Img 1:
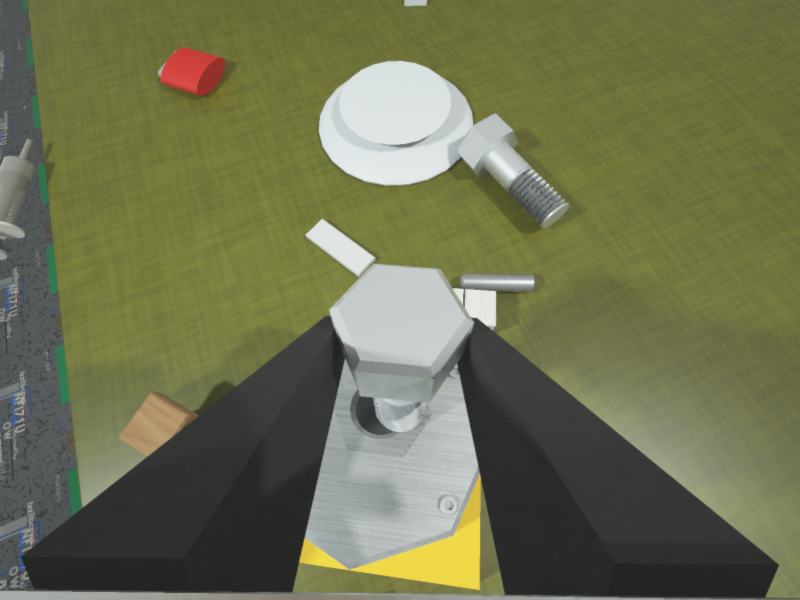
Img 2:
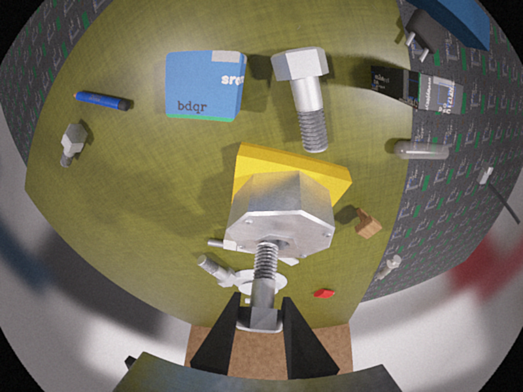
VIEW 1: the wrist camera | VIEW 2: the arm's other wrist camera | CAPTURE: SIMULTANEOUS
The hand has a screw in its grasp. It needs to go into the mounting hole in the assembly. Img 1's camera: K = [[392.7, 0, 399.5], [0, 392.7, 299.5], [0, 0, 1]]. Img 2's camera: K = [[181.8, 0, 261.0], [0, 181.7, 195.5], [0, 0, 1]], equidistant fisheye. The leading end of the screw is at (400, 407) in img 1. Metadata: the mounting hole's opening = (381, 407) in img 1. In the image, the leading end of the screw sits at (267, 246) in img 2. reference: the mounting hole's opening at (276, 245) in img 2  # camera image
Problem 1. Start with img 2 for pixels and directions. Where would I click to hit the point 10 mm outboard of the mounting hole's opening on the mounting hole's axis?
(275, 255)
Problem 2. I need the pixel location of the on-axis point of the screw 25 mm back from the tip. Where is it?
(264, 273)
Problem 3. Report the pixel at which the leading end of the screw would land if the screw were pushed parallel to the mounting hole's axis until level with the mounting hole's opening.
(267, 243)
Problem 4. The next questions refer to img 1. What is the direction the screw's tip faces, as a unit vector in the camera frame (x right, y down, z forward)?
[0.00, 0.55, 0.84]
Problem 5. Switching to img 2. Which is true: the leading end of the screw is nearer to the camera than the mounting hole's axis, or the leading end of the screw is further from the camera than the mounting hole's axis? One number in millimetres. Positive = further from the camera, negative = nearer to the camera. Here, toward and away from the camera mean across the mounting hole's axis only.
-1.8
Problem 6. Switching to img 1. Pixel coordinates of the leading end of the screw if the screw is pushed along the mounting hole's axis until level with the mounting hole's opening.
(400, 410)
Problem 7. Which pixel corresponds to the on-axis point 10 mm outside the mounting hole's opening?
(380, 399)
